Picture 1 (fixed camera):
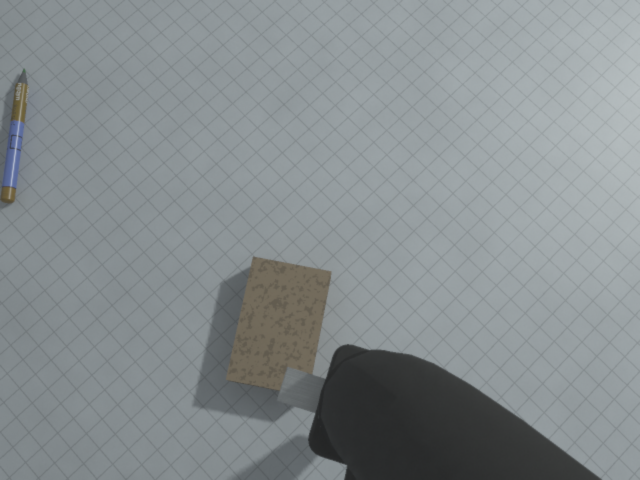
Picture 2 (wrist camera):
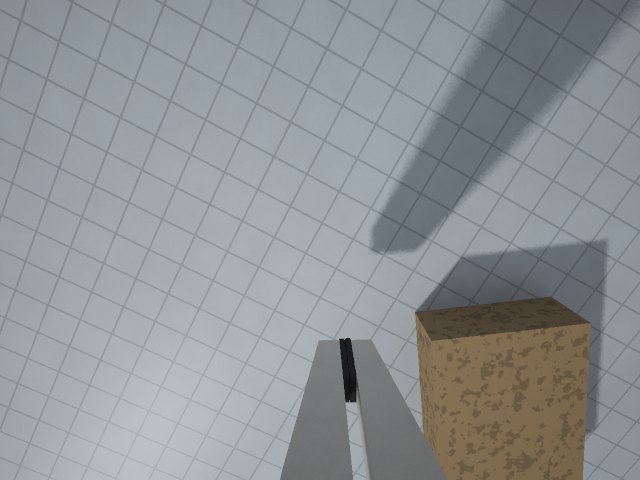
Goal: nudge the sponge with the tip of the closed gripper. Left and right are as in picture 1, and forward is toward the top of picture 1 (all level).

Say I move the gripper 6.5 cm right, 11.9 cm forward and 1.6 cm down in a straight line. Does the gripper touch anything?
No
